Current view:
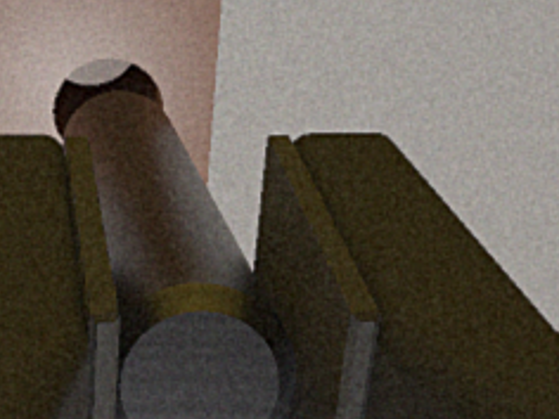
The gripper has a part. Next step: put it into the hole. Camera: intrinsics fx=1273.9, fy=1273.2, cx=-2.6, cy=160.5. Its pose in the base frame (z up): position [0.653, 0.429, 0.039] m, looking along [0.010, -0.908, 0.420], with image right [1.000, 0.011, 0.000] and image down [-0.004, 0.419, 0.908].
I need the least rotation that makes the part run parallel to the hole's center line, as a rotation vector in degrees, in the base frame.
[11, 0, -1]
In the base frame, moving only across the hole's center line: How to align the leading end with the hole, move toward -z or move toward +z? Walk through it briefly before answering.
Move to the right ≈ -0.2 mm, along [0.97, 0.00, -0.25]
Move away from the viewer ≈ 0.9 mm, along [0.25, 0.00, 0.97]
z: -0.2 × -0.25 + 0.9 × 0.97 = 0.9 mm
Answer: +z
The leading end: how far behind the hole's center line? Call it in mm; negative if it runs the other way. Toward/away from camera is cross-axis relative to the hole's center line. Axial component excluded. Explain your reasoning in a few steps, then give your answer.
Leading end at (118, 144), hole at (107, 110)
Gap along the axis ≈ 11.5 mm
Pushed straight in, it lands at (108, 102)
Its miss has a component of 7.8 px toward the viewer
Scale that way ≈ 8.24 px/mm
Offset = 7.8 / 8.24 = 0.9 mm
Answer: -0.9
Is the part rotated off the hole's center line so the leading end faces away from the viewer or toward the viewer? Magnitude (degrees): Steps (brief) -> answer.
If it were straight, the part would be seen about 25° from end-on
It's seen about 14° from end-on
Its rear end leans 25 - 14 = 11° toward the viewer, so its leading end points away from the viewer
Answer: away, 11°
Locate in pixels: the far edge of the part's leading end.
(128, 185)
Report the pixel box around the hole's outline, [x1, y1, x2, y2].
[52, 58, 162, 160]
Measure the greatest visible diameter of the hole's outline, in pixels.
111 px
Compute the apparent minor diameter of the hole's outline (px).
101 px
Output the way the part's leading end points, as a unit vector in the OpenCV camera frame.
[0.01, -0.25, 0.97]
